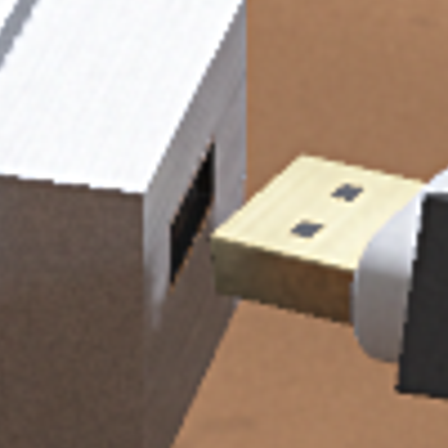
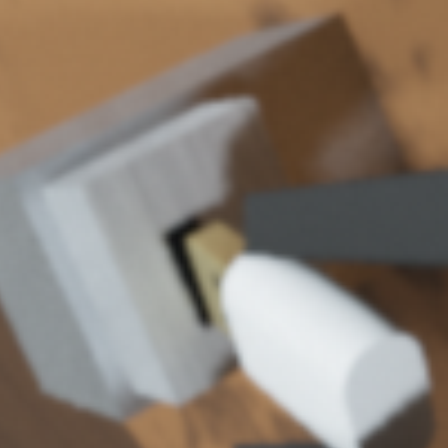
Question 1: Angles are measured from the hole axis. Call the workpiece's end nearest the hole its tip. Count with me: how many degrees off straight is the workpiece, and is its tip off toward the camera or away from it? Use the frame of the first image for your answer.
18 degrees, away from the camera.

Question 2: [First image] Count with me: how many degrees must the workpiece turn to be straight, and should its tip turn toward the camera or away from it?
18 degrees, toward the camera.

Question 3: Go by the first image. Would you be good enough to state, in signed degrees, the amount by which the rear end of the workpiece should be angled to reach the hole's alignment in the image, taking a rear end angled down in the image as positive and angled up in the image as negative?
-5°

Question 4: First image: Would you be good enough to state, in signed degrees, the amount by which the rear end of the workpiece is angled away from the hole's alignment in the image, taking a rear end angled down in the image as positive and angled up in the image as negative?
+5°

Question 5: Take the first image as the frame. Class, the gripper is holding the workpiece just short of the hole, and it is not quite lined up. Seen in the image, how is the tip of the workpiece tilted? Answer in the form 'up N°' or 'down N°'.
up 5°

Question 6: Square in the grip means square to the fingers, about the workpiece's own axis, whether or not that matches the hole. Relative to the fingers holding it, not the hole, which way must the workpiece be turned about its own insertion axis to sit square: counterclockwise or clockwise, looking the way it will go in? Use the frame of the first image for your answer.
Clockwise

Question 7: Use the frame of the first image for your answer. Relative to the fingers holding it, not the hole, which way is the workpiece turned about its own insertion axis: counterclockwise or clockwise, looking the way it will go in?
Counterclockwise
